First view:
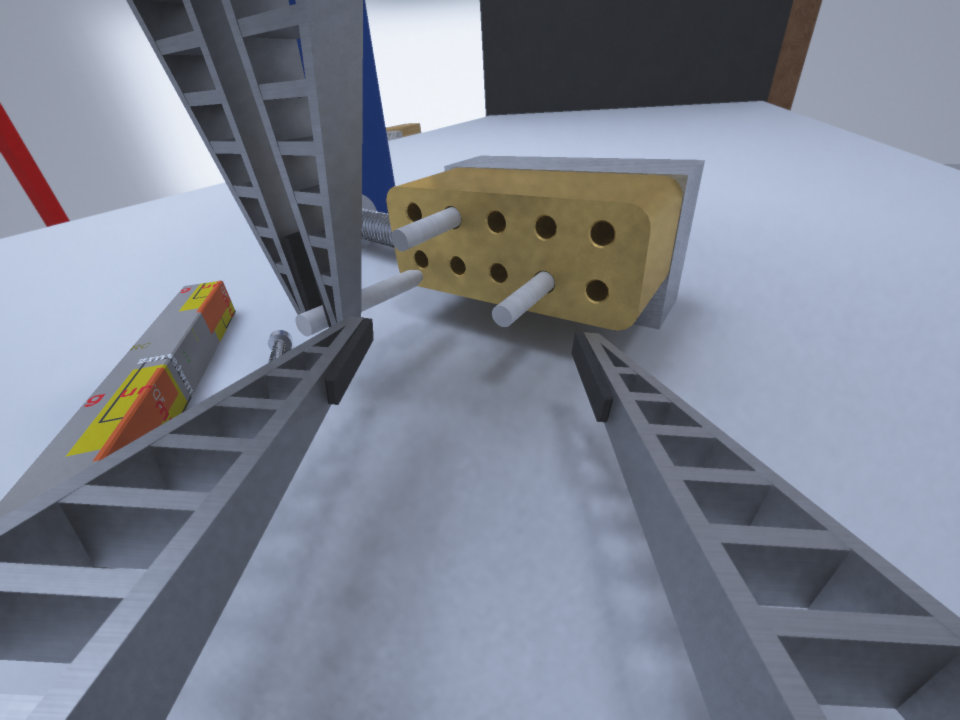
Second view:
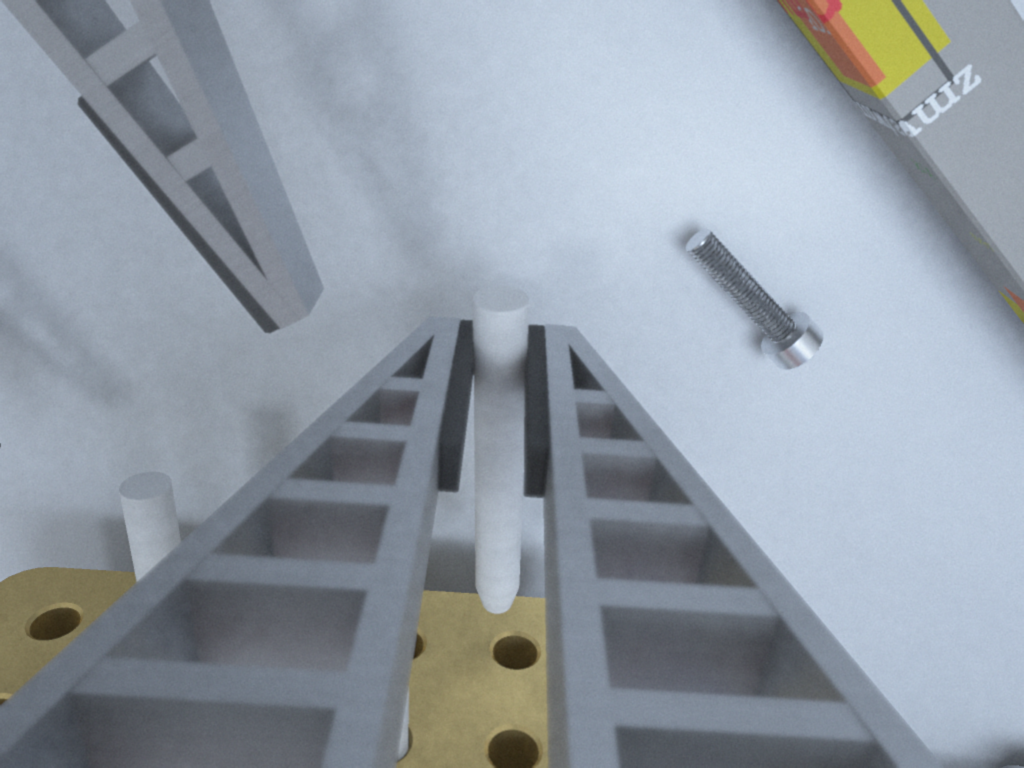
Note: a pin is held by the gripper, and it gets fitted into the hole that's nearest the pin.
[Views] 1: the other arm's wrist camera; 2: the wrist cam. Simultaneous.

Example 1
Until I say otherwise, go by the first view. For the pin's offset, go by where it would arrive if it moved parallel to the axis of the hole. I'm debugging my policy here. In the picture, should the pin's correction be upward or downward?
Upward

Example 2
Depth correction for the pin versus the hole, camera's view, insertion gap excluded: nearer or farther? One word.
farther

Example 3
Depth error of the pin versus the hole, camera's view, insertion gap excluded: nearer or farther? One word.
nearer

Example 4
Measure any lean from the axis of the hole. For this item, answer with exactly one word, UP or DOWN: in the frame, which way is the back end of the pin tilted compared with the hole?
UP

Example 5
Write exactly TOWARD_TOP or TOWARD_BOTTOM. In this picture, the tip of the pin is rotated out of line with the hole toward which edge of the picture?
TOWARD_BOTTOM

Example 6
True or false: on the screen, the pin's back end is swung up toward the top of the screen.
True

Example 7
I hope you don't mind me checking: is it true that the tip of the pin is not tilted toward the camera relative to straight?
Yes

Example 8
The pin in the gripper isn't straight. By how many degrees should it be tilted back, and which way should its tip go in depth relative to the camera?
5°, tip toward the camera

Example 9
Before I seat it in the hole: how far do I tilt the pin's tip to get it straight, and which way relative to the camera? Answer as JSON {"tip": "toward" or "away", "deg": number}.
{"tip": "toward", "deg": 5}
